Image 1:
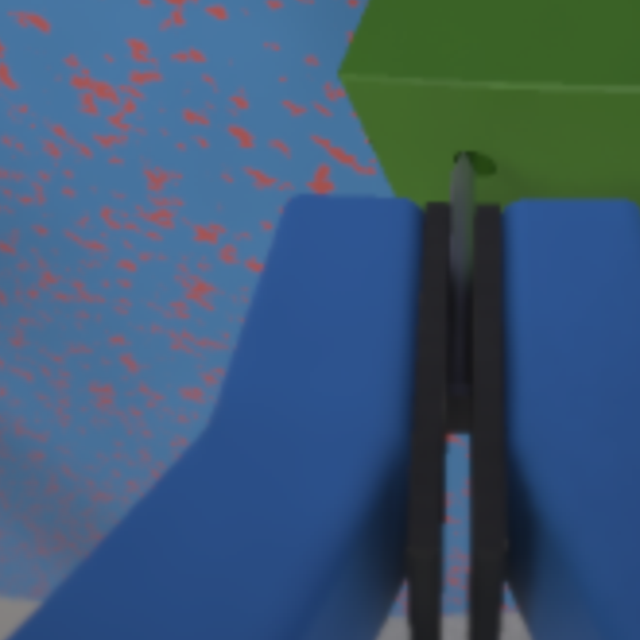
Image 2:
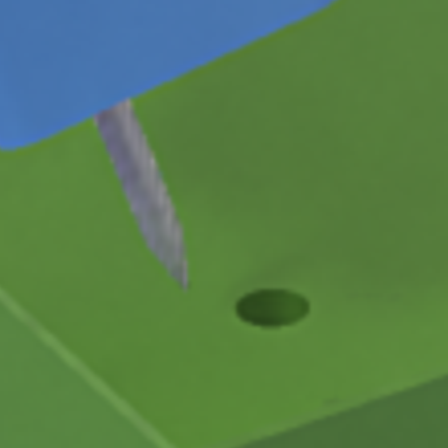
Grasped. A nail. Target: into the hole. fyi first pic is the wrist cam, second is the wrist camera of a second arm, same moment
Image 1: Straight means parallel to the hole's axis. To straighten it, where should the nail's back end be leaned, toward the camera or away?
It should be leaned away from the camera.
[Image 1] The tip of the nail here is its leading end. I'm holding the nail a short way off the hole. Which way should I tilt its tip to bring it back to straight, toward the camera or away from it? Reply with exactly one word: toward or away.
toward
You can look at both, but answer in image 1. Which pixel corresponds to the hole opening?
(474, 164)
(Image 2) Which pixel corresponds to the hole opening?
(272, 308)
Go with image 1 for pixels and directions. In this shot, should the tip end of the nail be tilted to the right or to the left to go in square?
It should be tilted to the right.
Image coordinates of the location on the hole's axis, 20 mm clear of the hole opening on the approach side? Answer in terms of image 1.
(403, 379)
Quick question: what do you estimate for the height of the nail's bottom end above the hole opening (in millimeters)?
2 mm
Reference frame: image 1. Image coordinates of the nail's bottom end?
(463, 152)
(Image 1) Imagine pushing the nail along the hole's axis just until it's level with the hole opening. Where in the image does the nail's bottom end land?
(470, 132)
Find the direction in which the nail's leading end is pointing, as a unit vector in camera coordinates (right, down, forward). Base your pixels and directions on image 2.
[0.35, 0.80, 0.48]
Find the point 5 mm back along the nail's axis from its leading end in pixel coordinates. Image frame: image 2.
(146, 193)
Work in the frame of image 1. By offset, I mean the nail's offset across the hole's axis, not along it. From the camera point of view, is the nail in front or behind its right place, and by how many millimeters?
In front, 4 mm
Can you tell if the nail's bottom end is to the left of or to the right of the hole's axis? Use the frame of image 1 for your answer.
left
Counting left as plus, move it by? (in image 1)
-1 mm
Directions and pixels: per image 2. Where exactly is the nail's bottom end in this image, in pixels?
(186, 289)
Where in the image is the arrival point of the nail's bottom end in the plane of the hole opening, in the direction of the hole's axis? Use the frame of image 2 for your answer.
(188, 327)
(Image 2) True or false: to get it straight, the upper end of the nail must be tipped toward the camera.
True
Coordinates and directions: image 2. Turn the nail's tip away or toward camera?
away
